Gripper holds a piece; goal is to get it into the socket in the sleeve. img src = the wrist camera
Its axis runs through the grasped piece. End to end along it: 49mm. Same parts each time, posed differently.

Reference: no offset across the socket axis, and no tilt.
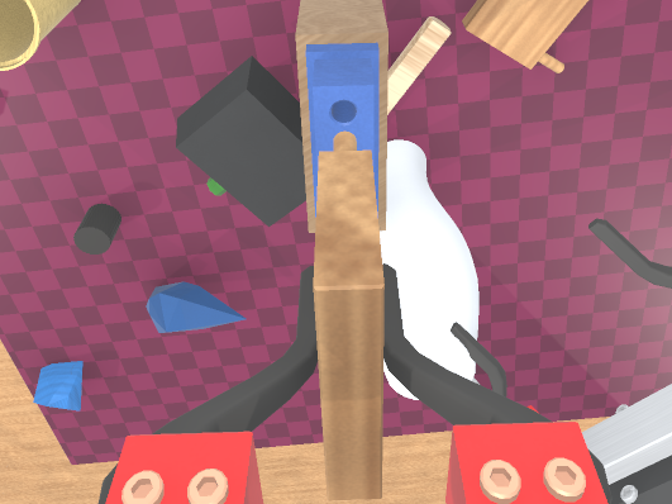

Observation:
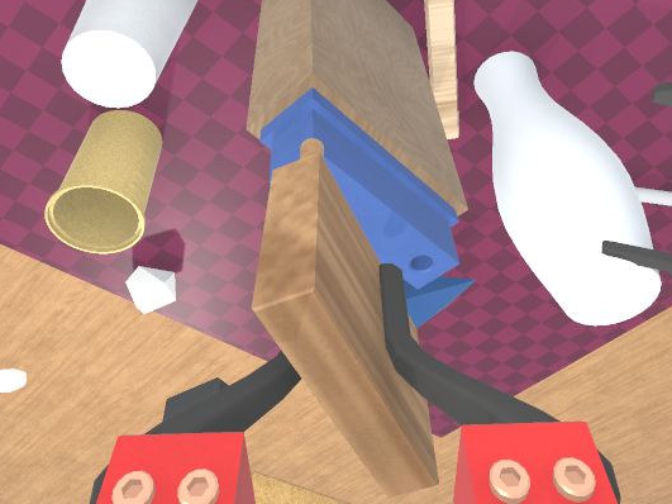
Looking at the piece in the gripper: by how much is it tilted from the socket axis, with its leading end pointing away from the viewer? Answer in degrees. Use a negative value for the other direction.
7
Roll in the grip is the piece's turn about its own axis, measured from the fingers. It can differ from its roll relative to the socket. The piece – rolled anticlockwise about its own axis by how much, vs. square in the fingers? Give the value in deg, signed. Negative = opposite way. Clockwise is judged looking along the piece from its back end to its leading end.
22
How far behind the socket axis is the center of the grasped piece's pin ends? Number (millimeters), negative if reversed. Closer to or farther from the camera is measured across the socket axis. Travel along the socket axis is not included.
-7.4
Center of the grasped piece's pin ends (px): [349, 213]
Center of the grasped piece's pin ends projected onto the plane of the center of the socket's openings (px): [348, 205]

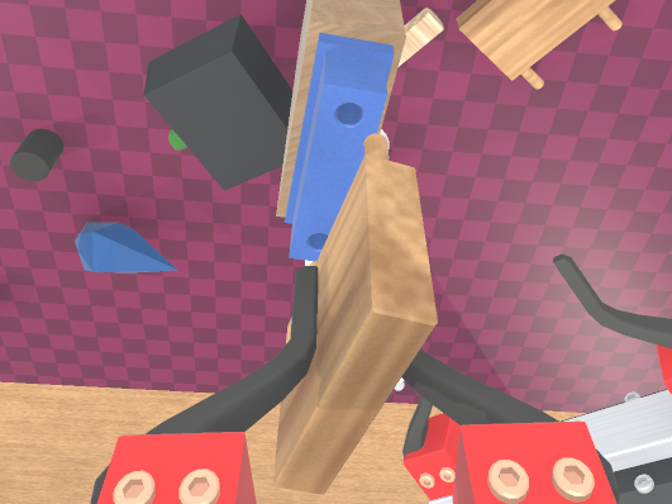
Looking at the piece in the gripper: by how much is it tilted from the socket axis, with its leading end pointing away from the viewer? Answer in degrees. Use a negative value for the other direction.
0
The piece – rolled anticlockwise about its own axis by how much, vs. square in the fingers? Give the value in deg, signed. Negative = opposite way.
-20
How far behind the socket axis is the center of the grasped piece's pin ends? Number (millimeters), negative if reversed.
0.6
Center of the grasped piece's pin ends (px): [345, 208]
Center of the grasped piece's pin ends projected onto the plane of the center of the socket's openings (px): [345, 186]

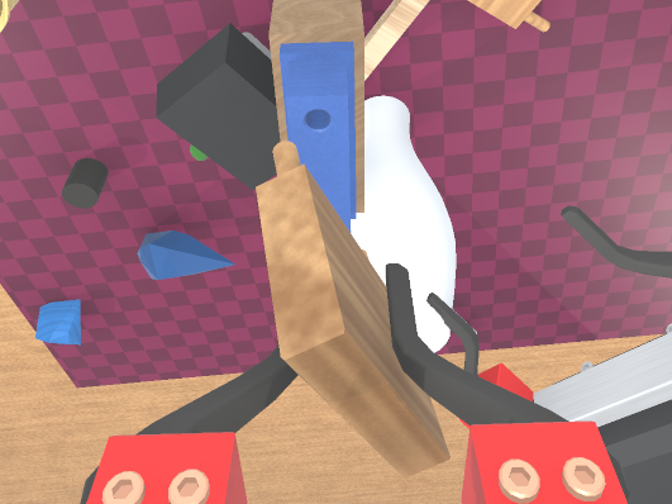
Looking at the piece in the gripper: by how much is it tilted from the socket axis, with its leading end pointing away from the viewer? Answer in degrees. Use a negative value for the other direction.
1
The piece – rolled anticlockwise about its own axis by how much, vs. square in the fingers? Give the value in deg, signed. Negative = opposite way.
22
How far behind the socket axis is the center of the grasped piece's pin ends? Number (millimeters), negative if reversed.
-5.6
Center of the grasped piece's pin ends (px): [323, 205]
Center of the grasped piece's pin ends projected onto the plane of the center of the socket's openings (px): [323, 167]

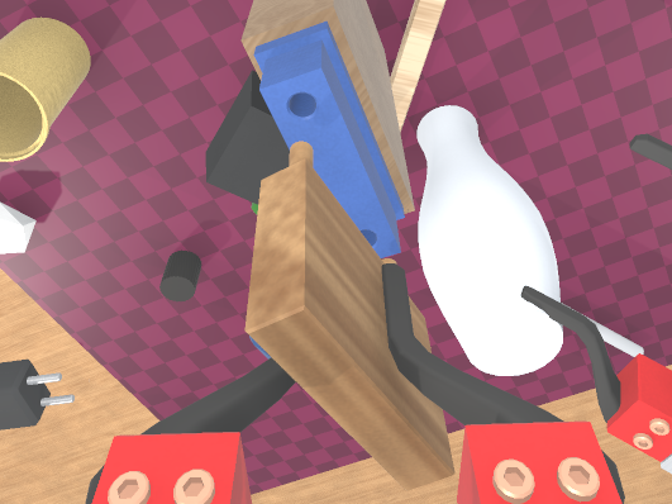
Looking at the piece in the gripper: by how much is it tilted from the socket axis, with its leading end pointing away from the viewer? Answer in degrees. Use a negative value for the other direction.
-2
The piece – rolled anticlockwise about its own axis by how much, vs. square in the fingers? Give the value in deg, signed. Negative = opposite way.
28
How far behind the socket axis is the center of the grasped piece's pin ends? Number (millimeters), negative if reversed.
6.9
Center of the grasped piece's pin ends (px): [346, 210]
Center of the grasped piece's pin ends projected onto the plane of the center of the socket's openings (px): [346, 201]

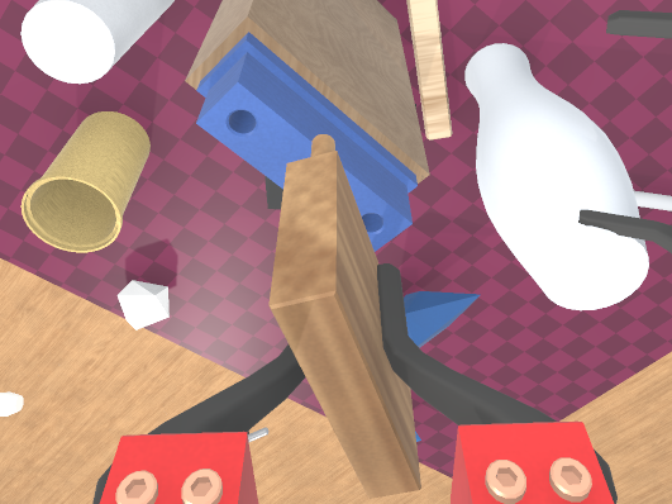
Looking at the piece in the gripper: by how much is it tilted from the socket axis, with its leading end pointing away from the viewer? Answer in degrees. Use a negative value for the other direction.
0
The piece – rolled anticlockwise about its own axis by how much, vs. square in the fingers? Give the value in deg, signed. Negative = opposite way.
15
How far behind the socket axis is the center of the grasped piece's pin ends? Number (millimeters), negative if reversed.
8.1
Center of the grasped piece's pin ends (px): [350, 212]
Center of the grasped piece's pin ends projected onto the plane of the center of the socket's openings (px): [349, 205]

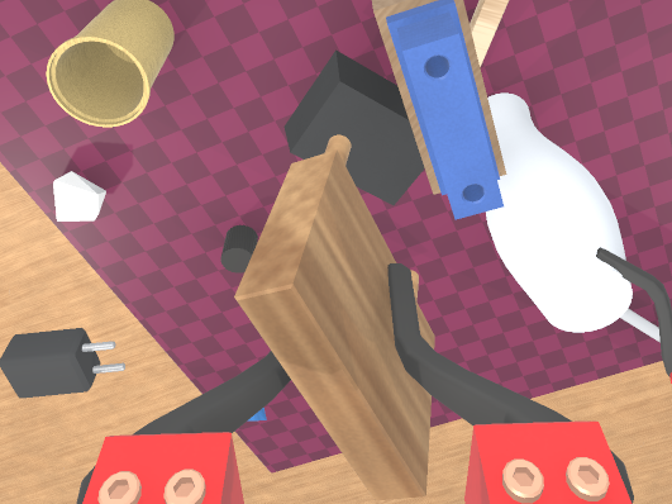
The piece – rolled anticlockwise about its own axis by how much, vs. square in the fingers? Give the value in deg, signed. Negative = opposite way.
24
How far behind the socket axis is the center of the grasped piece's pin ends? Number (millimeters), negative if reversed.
1.6
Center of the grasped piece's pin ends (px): [376, 213]
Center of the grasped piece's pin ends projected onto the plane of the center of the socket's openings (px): [371, 157]
